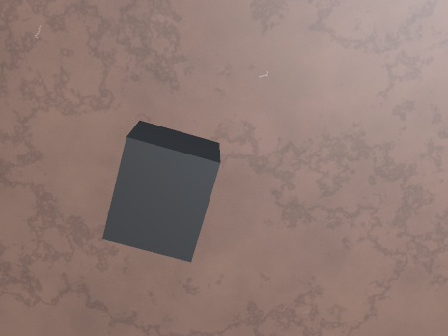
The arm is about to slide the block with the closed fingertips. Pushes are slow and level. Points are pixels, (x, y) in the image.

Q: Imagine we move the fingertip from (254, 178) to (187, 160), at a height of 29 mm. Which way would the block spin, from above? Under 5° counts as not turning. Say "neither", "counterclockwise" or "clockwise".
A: counterclockwise
